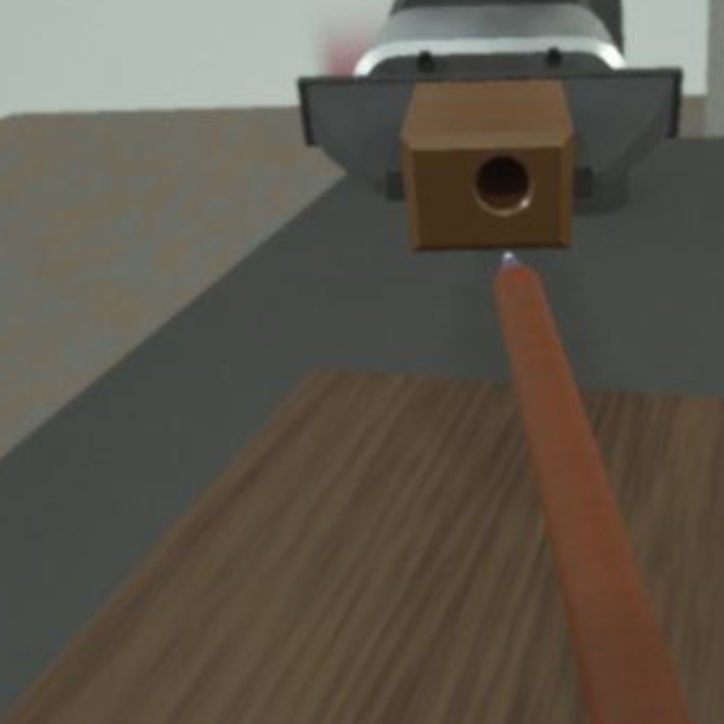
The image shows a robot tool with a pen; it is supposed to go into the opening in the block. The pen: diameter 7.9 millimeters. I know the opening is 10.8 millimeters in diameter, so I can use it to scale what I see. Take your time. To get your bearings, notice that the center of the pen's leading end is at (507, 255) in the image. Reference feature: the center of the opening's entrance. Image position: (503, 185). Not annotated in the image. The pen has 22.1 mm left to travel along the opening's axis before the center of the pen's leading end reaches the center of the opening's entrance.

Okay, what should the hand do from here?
Tilt the pen's rear end 6 degrees left, pivoting on its leading end. Shift the pen 0.0051 m toward the camera. Then slide it straight in.
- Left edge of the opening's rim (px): (475, 186)
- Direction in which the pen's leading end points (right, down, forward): [-0.10, -0.49, 0.87]
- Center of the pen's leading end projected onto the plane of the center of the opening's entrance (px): (506, 210)
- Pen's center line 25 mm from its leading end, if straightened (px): (509, 321)
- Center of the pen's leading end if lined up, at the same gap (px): (503, 228)
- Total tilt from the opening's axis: 6 degrees
